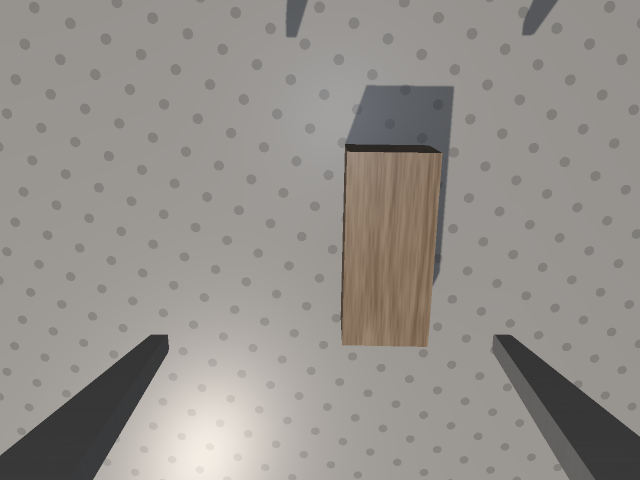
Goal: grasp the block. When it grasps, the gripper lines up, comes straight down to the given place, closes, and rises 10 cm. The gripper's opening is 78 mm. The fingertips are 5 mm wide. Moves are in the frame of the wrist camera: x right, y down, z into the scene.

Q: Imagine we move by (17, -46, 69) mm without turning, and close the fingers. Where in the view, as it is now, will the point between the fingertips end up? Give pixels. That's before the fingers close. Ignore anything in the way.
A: (371, 182)

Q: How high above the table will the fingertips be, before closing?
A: 12 mm

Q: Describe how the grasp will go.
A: It's held firmly, and lifts cleanly.

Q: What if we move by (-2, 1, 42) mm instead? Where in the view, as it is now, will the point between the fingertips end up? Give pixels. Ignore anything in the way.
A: (319, 320)

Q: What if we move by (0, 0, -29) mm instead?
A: (332, 371)

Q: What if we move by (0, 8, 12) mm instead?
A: (328, 365)

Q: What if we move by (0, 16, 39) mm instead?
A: (327, 367)

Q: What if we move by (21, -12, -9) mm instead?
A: (423, 295)

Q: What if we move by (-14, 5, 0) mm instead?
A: (270, 363)

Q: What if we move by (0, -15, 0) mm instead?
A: (329, 281)
